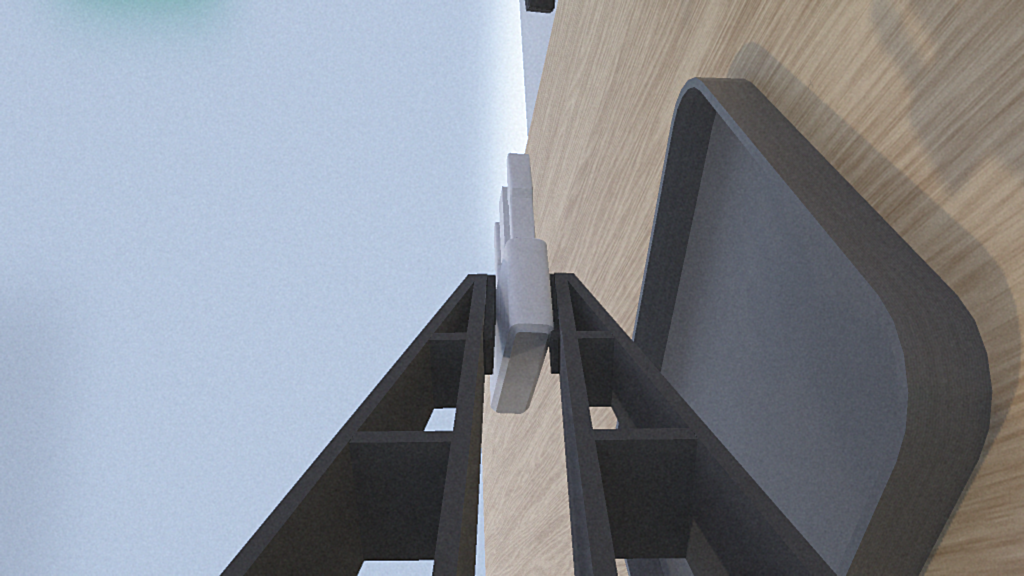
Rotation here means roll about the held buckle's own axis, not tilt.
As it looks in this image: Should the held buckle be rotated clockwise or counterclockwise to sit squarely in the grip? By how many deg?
Counterclockwise, 9°

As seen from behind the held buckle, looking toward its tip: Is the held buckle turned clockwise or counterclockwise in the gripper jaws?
Clockwise

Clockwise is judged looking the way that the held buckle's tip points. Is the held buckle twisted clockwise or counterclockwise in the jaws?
Clockwise
